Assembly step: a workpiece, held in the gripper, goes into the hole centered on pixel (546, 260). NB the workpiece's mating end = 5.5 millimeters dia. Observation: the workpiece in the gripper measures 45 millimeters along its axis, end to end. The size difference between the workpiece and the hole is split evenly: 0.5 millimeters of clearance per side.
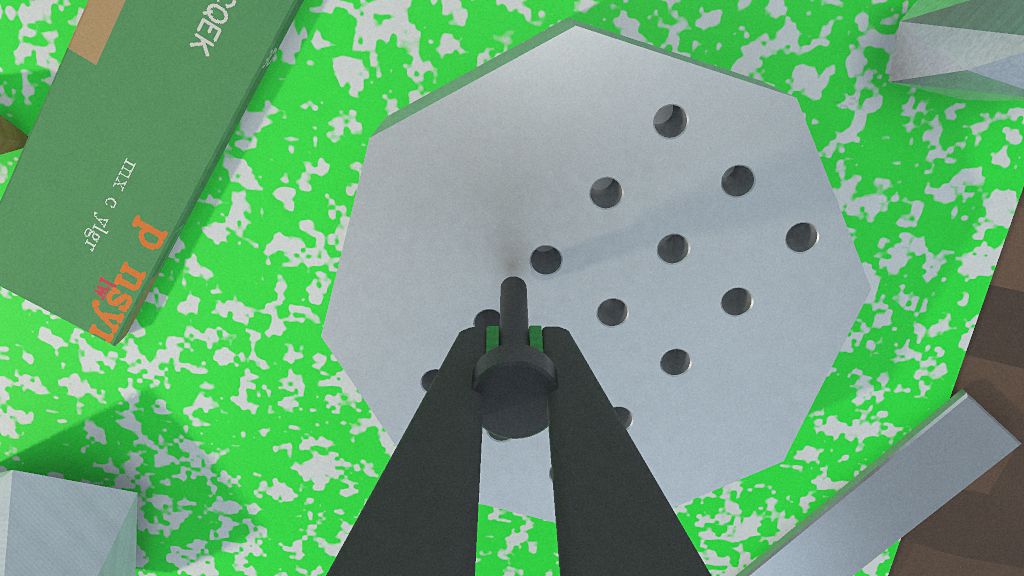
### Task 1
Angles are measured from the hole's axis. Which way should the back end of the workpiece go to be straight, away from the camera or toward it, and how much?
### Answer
Toward the camera, 2 degrees.
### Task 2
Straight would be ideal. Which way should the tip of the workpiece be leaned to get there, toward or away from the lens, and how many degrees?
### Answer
Away from the lens, 2°
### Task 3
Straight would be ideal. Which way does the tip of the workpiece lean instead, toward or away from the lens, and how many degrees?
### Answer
Toward the lens, 2°
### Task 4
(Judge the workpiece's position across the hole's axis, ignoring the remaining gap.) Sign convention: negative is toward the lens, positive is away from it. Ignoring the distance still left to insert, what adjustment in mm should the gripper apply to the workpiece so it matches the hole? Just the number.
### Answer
-3.8
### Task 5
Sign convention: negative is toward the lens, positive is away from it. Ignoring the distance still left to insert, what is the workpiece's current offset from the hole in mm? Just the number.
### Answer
3.8
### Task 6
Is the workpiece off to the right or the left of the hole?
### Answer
It's off to the left.
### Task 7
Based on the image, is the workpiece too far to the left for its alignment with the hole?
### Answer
Yes
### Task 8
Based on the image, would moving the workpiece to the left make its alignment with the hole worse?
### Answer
Yes
